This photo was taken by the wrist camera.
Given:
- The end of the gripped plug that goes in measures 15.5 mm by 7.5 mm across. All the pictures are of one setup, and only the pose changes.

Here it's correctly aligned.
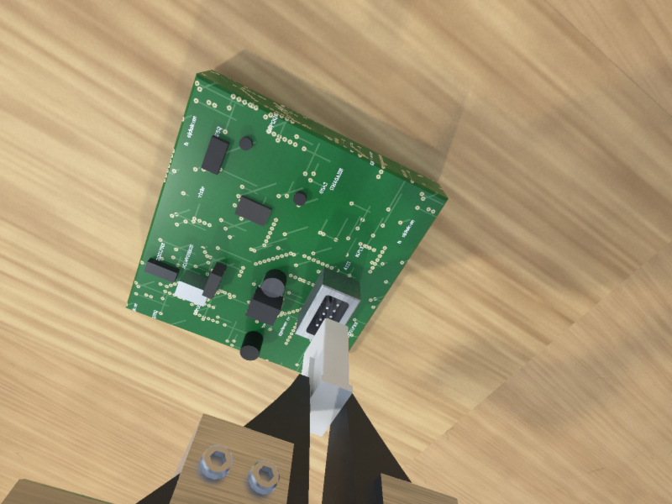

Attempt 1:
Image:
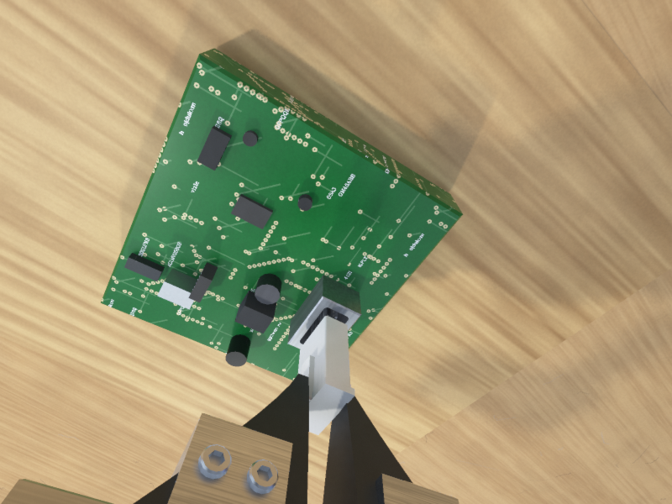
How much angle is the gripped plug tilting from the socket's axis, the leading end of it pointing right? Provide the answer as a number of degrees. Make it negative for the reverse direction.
0
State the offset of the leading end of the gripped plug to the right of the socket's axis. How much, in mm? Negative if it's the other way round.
0.0

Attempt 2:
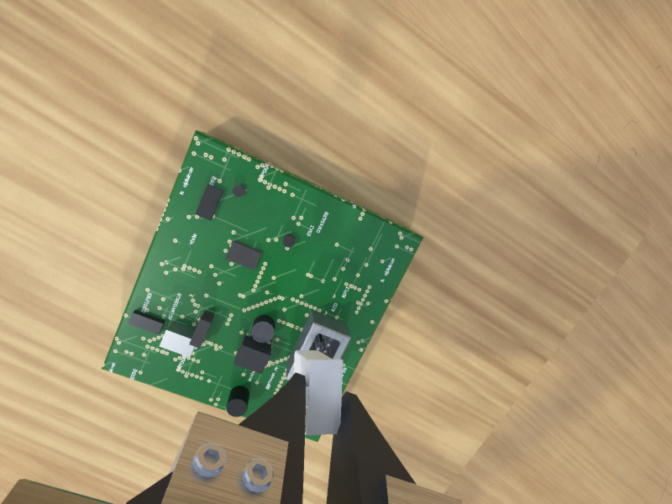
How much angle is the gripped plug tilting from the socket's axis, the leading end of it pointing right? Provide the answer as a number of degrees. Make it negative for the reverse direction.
-10
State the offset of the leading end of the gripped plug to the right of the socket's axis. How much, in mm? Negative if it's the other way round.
-4.4
